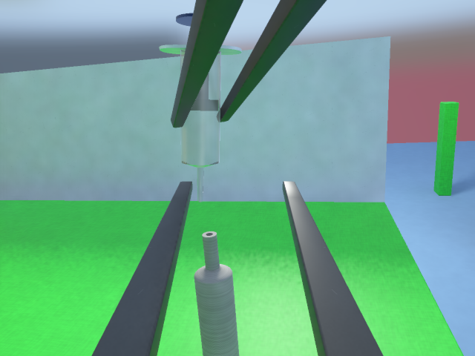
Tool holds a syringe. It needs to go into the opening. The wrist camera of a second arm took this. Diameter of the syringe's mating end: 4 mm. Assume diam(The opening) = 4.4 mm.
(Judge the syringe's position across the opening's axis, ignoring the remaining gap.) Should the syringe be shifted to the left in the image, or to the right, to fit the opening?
It should be shifted to the right.
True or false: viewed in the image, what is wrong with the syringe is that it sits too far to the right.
False
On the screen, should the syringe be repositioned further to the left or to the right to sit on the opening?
It should be repositioned further to the right.
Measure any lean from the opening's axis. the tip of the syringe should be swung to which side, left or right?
right
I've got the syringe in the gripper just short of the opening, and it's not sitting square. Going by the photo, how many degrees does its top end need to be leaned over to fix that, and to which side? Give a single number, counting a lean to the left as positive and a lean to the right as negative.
6°
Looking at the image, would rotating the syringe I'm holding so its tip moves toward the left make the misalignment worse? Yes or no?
Yes
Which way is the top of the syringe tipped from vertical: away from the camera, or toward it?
away
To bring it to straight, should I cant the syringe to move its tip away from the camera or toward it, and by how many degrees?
Tip away from the camera, 2°
